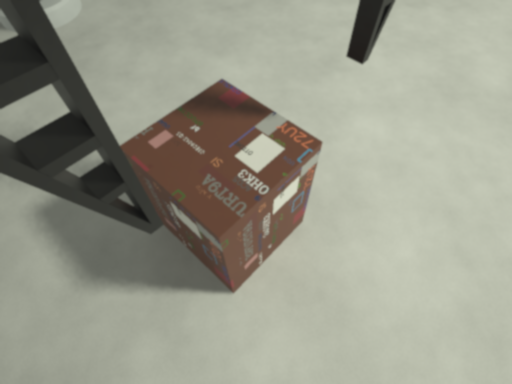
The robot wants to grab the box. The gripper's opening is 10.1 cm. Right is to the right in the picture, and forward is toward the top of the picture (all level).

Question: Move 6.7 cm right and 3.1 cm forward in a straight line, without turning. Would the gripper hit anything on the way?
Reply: No
